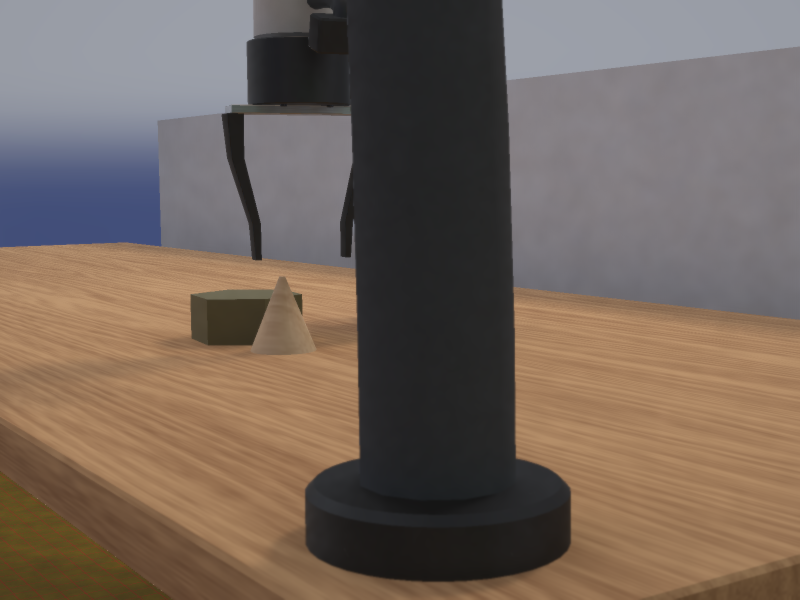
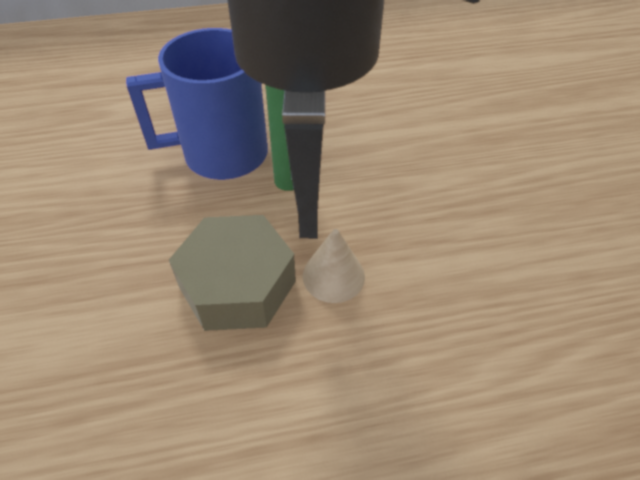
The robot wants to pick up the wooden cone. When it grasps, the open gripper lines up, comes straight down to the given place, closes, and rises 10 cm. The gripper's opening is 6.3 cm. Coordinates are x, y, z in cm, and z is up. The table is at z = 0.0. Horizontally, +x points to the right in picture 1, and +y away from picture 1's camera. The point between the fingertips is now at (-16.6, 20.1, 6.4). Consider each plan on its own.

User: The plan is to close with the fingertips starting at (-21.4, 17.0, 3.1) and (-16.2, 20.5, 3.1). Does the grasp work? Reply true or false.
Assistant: false

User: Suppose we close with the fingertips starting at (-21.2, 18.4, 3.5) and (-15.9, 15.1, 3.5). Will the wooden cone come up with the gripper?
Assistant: No.

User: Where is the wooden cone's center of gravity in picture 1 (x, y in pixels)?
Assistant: (283, 330)

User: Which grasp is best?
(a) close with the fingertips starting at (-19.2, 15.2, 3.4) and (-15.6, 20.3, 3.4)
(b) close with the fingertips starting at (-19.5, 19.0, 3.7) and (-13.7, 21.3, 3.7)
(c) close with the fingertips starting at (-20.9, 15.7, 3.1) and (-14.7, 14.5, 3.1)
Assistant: (a)

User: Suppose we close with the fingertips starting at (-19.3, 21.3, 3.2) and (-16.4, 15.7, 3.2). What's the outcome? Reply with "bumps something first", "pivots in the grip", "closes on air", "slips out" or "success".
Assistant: bumps something first

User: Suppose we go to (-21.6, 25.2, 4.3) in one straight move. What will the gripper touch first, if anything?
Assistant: Nothing

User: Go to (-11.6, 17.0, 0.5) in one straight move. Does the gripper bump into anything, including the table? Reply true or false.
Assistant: true
